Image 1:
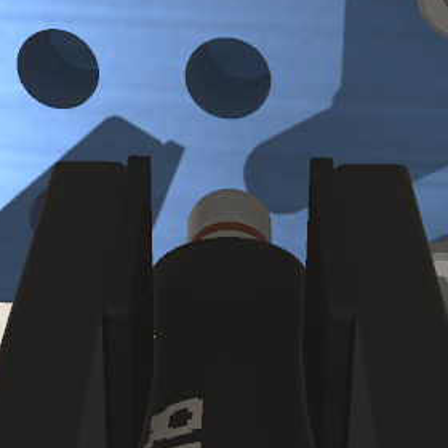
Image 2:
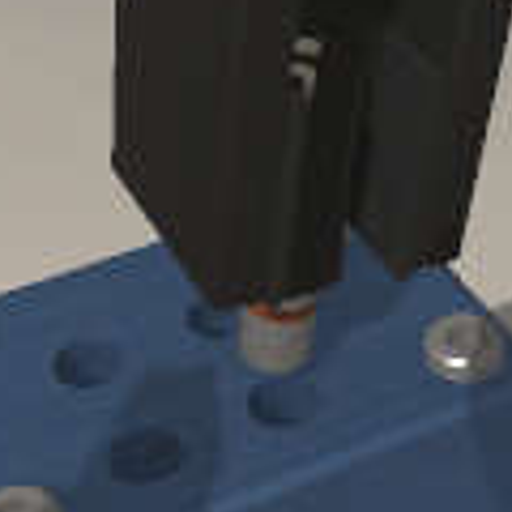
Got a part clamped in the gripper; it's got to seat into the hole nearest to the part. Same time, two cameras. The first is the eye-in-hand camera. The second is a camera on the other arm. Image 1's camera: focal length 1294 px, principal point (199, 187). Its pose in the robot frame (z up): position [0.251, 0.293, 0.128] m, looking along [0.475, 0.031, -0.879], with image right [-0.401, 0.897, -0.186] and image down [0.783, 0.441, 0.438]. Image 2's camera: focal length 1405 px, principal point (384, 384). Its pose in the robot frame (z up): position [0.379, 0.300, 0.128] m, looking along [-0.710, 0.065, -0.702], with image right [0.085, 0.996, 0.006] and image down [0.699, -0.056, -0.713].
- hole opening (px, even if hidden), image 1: (228, 234)
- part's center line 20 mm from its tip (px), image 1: (227, 392)
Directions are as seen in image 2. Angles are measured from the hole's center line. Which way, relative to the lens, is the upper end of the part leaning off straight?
Away from the lens
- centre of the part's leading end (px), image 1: (229, 224)
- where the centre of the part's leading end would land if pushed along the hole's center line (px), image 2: (275, 379)
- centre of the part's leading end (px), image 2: (273, 350)
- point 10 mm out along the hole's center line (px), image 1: (203, 305)
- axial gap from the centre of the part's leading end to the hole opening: 3.2 mm
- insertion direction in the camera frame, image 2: [-0.01, 0.71, 0.70]
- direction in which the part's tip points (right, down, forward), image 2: [-0.15, 0.76, 0.64]
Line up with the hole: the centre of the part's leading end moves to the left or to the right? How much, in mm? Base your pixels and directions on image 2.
right, 0.5 mm
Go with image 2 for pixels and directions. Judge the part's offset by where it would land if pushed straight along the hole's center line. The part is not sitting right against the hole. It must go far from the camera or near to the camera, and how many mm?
Near to the camera, by 2.6 mm.
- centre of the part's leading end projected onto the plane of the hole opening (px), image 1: (237, 203)
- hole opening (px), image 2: (283, 401)
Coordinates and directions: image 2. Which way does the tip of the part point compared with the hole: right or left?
Left
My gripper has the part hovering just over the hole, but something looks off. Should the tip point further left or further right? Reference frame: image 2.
Further right.
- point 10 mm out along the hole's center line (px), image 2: (277, 309)
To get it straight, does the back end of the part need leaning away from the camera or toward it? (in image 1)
Away from the camera
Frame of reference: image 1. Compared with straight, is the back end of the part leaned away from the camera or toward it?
Toward the camera
